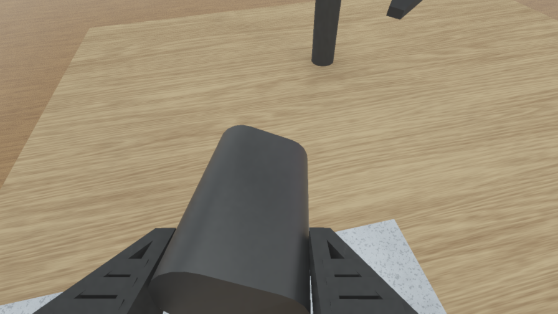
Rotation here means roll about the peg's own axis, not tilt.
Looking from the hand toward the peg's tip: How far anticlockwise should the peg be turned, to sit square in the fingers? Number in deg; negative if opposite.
+19.3
